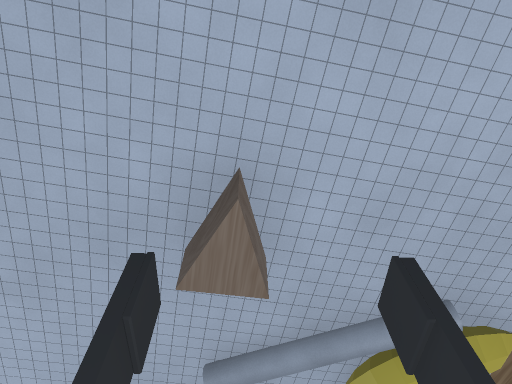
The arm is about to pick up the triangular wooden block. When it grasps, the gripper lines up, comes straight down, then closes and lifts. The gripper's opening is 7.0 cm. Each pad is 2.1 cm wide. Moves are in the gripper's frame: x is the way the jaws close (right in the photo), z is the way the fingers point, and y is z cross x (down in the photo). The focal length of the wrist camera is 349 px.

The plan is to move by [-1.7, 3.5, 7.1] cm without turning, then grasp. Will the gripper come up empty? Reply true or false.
false

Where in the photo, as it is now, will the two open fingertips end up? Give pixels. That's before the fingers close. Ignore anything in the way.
[162, 234] and [294, 236]

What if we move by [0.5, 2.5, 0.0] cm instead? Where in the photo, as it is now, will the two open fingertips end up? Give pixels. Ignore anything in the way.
[180, 334] and [382, 336]

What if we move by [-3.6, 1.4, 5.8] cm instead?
[111, 211] and [261, 214]

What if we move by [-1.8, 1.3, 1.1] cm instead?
[117, 284] and [316, 287]
